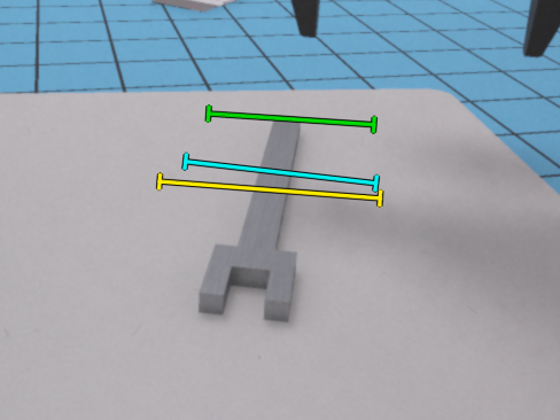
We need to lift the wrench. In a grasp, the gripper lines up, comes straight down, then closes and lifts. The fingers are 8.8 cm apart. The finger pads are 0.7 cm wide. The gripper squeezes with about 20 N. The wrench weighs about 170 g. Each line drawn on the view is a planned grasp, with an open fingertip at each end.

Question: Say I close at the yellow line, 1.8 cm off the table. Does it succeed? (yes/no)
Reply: no
